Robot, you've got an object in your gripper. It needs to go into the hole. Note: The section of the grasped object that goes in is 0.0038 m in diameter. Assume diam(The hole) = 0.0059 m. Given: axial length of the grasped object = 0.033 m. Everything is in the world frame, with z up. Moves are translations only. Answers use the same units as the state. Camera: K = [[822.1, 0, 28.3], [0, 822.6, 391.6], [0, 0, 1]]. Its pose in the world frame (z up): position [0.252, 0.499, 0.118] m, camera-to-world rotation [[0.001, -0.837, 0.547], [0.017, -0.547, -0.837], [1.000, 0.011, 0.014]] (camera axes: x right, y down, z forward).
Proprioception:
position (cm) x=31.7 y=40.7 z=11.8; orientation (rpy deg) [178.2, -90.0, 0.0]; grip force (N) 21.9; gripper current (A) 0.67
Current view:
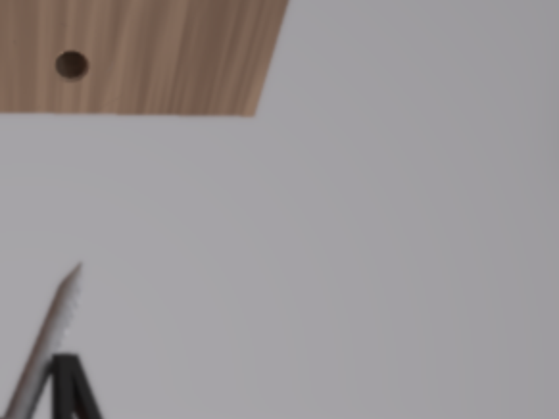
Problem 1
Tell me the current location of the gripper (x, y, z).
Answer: x=31.7 y=40.7 z=11.8
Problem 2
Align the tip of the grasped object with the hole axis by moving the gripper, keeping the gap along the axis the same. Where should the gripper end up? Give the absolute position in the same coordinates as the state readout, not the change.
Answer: x=31.7 y=40.4 z=11.8
